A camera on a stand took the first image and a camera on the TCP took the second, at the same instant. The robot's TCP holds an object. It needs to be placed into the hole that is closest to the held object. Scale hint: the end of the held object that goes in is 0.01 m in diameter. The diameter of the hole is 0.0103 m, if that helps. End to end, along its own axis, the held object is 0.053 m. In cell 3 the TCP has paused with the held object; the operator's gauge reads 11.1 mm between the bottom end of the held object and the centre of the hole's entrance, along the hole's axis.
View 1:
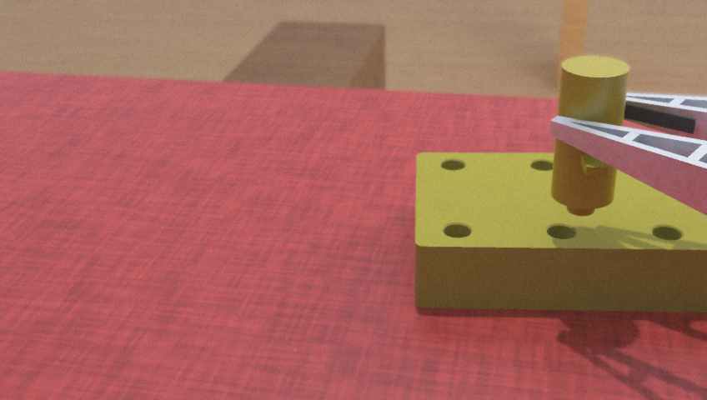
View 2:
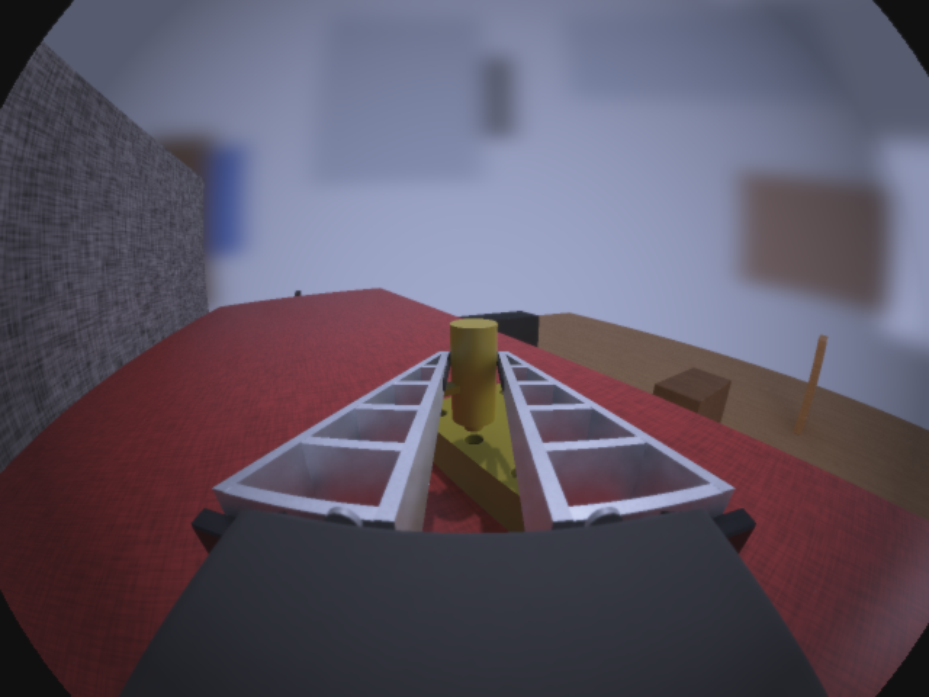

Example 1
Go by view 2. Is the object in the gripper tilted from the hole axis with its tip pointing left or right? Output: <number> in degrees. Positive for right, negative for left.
0.0
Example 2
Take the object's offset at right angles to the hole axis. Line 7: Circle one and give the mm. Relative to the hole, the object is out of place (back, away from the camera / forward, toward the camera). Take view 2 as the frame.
Forward, toward the camera, 6.6 mm
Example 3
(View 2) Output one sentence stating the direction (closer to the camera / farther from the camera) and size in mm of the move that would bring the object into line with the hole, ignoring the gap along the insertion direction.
Move it 6.6 mm farther from the camera.
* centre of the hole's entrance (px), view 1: [561, 231]
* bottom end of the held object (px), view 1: [580, 209]
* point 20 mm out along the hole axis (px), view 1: [565, 182]
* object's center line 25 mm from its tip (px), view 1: [587, 145]
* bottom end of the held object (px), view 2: [473, 427]
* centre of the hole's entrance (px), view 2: [473, 438]
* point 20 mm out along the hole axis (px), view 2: [473, 405]
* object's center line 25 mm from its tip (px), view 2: [473, 381]
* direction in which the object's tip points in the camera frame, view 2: [0.00, 0.96, 0.28]
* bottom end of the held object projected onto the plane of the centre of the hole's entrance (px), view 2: [473, 445]
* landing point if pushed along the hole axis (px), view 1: [577, 236]
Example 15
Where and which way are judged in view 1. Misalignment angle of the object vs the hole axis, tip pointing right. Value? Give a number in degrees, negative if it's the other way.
0.0
